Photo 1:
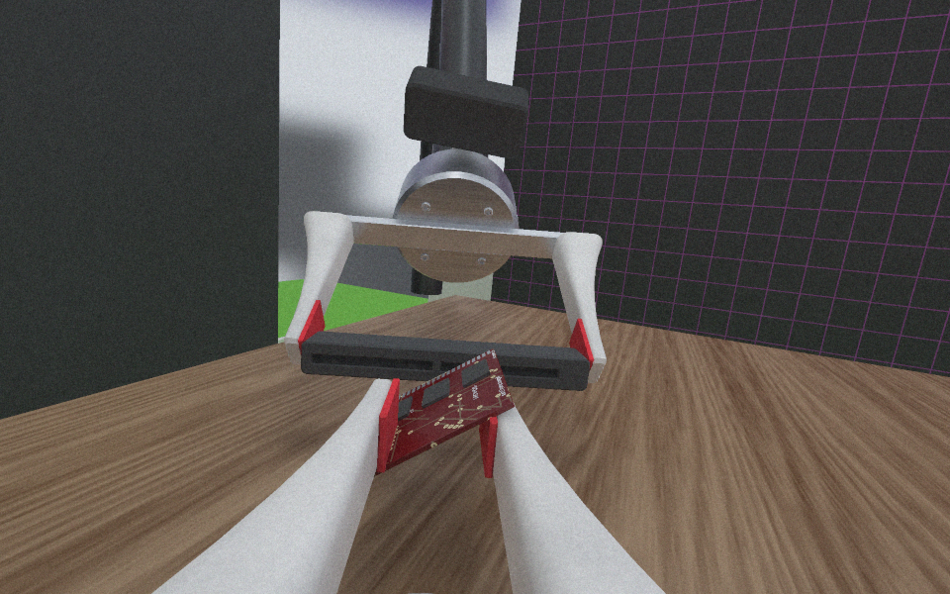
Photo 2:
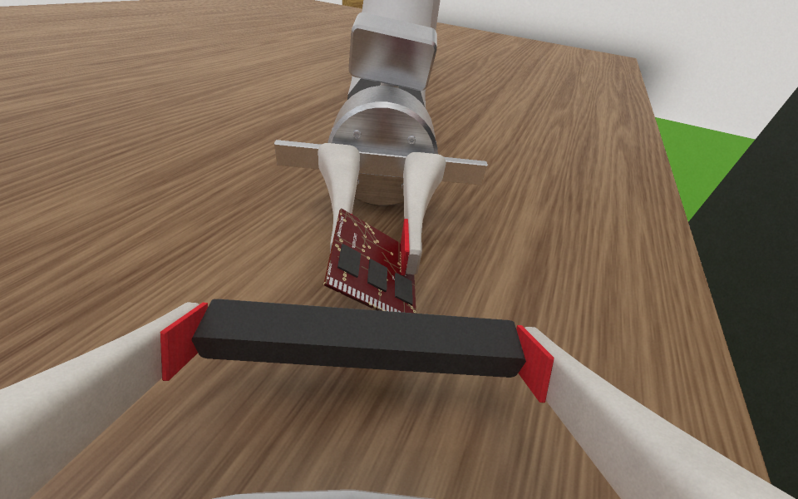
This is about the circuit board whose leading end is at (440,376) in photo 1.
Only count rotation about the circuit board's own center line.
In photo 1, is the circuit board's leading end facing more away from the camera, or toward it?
Away
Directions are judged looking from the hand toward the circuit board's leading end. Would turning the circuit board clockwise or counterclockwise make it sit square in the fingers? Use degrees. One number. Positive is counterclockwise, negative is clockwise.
-32
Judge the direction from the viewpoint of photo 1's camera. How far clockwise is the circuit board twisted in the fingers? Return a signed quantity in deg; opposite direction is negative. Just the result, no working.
-32
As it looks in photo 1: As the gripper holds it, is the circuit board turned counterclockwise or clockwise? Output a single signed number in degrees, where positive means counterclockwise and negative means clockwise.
32
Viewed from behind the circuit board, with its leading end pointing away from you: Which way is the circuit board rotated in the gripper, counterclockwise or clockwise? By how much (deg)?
32° counterclockwise
